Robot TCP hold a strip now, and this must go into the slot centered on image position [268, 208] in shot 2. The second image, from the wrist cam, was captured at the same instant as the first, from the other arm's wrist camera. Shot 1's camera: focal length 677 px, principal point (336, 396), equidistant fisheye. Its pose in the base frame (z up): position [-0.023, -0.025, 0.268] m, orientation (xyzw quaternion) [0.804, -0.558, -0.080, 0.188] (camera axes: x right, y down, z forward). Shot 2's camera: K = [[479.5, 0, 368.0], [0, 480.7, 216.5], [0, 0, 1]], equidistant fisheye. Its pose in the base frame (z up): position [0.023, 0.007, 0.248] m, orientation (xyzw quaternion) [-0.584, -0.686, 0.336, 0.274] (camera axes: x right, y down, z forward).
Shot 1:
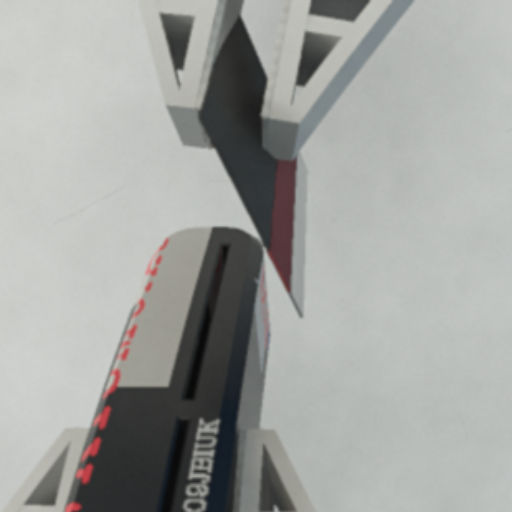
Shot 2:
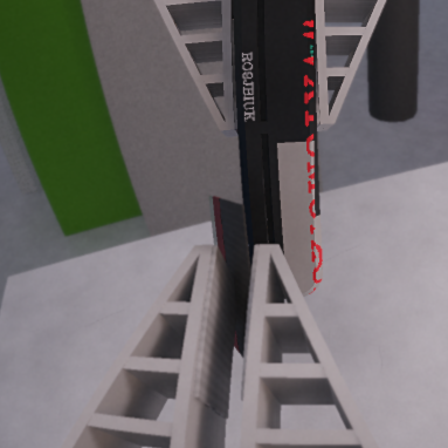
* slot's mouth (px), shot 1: (208, 310)
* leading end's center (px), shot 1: (304, 234)
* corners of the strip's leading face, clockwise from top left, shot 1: (304, 174), (307, 173), (304, 312), (300, 313)
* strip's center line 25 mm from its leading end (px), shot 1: (223, 58)
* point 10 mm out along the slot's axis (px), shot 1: (197, 236)
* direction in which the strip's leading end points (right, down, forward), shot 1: [0.29, 0.57, 0.77]
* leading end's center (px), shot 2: (217, 267)
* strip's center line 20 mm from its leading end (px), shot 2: (243, 292)
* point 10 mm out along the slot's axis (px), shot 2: (269, 223)
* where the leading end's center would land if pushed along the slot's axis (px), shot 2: (219, 260)
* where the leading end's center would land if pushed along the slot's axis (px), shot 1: (305, 261)

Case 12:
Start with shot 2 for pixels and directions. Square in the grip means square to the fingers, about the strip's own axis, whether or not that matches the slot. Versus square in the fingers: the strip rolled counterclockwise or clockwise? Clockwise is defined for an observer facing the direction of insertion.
counterclockwise

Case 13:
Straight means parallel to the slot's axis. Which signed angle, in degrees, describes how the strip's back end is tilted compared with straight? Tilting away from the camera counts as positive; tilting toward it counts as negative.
-11.8°

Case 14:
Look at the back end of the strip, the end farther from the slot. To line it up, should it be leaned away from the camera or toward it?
Away

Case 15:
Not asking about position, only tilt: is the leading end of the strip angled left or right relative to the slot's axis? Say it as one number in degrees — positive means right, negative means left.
-15.0

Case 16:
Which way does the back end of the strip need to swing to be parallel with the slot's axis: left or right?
left

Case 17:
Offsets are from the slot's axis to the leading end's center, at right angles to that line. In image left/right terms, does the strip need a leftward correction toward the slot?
No

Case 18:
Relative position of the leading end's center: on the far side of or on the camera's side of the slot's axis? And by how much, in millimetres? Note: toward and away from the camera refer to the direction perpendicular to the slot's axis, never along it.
far side, 11.8 mm
